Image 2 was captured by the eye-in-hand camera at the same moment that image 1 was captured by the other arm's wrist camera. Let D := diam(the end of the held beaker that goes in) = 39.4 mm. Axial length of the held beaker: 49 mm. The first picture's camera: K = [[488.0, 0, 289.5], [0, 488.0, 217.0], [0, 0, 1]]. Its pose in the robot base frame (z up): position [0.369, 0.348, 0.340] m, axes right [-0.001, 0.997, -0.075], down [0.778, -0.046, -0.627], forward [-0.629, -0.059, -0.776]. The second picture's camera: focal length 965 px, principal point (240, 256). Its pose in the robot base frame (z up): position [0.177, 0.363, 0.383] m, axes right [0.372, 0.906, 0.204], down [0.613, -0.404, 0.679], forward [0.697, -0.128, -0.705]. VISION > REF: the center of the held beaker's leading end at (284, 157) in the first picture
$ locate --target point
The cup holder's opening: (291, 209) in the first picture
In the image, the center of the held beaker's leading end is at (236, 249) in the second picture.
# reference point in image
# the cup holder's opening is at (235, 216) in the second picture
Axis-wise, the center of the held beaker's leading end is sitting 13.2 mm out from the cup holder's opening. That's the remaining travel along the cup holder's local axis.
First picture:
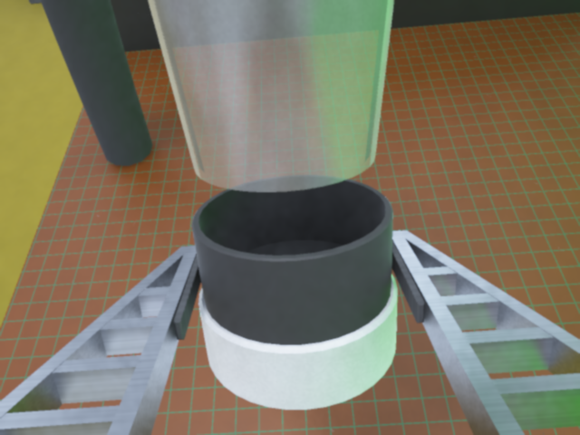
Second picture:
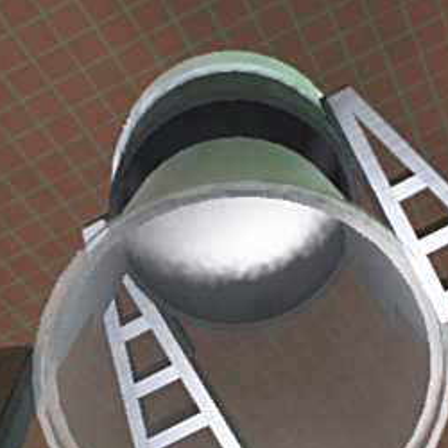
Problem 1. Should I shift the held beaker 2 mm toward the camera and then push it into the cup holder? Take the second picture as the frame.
Yes. It's already straight, so go ahead.
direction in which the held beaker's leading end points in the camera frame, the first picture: [0.07, 0.90, 0.43]
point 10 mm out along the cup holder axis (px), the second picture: (236, 234)
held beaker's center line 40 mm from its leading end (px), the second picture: (242, 351)
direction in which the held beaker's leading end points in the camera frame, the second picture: [-0.02, -0.35, 0.94]
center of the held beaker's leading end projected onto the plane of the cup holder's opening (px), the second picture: (235, 225)
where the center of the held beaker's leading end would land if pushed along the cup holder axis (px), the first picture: (288, 212)
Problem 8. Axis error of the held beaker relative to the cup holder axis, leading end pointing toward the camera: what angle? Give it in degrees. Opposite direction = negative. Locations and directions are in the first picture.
0
